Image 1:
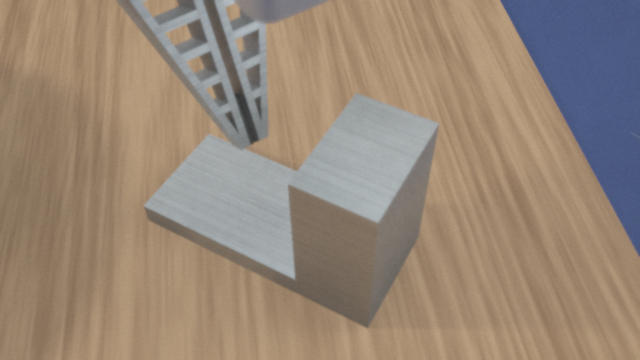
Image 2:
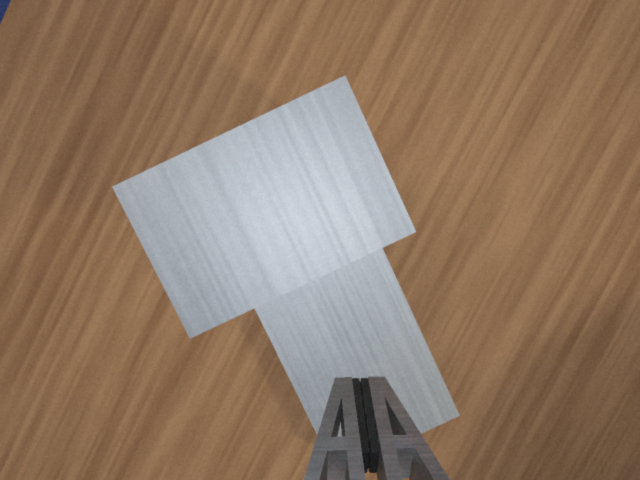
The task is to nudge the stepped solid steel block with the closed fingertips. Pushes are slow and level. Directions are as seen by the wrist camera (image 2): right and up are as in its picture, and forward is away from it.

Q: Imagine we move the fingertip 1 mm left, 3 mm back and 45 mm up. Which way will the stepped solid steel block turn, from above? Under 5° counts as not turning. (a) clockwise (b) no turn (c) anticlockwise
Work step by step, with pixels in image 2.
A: The push goes from (359, 388) to (356, 182).
In image 2, it goes mostly up.
The center of mass is at (302, 252). Projected to the push's height, it's at (300, 262).
The push's line passes right of the center of mass.
Pushing up, right of the center of mass, turns it counterclockwise.
Answer: c
